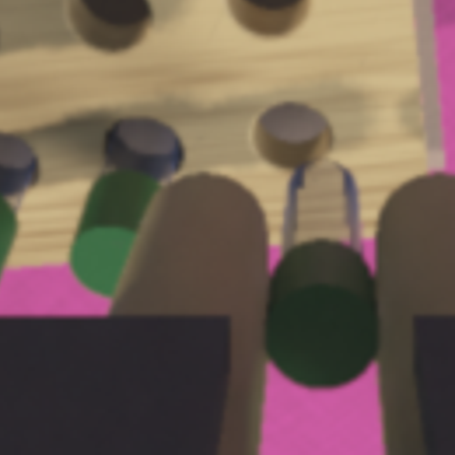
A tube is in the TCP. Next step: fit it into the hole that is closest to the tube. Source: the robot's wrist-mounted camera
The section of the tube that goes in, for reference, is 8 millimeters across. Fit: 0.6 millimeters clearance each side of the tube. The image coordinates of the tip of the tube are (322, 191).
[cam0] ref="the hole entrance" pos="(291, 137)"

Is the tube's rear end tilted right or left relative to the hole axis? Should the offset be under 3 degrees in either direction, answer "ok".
ok
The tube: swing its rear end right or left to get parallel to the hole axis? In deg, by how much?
left, 1 degree
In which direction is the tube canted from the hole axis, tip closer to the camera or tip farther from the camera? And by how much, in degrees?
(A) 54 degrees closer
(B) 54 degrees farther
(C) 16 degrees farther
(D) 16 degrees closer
C
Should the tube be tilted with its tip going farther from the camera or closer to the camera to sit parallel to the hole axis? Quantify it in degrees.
closer, 16 degrees
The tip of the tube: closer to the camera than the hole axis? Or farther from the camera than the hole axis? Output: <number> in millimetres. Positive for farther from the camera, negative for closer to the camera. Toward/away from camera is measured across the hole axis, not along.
-0.5
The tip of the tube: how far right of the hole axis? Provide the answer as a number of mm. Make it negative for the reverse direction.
4.0
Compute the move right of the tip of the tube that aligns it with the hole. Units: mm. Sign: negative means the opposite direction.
-4.0
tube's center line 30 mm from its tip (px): (322, 295)
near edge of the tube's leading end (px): (324, 159)
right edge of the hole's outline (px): (330, 141)
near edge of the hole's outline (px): (293, 103)
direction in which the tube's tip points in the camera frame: [0.00, -0.38, 0.92]
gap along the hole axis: 11.4 mm
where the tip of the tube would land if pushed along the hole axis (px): (325, 136)
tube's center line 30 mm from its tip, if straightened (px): (311, 375)
